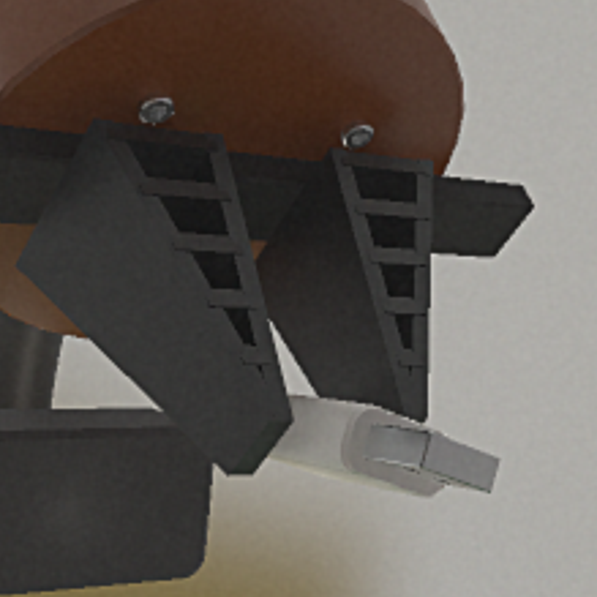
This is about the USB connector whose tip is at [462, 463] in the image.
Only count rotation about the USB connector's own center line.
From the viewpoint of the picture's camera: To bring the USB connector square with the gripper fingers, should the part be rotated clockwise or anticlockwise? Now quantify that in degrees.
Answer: anticlockwise, 18°

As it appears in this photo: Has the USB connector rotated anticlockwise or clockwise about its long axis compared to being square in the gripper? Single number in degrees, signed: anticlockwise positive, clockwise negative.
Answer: -18
